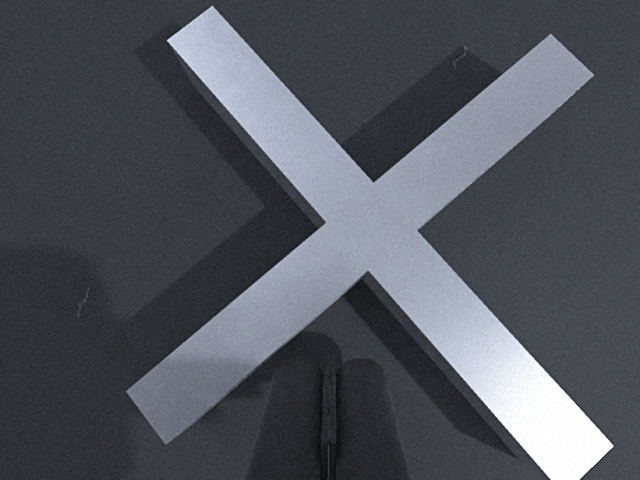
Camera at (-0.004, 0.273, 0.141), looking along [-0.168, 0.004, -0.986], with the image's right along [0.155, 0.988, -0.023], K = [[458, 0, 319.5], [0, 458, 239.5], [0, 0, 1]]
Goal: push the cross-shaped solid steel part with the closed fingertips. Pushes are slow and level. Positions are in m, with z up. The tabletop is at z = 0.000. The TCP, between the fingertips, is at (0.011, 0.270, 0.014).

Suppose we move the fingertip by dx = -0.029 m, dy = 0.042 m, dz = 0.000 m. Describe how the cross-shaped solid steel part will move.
It slides, and turns counterclockwise by about 25° (seen from above).
